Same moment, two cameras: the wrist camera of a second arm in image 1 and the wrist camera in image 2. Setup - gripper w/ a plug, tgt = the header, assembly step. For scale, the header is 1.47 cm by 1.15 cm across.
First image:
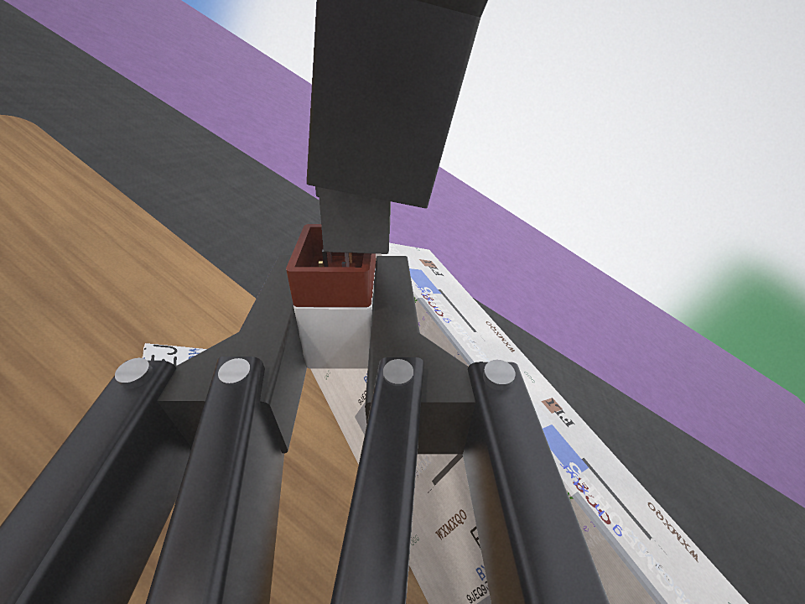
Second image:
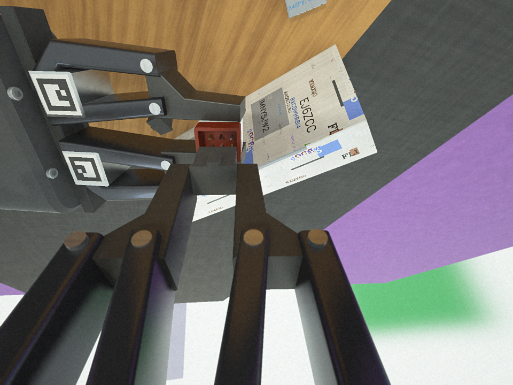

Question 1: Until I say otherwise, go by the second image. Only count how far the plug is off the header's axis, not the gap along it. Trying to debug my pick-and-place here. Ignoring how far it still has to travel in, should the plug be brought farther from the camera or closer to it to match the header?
Closer

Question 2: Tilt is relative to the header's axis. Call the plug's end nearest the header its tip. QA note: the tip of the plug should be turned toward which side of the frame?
Right

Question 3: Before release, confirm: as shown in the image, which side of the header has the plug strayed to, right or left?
Right

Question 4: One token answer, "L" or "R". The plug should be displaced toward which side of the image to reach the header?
L

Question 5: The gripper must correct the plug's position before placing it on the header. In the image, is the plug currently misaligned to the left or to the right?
To the right
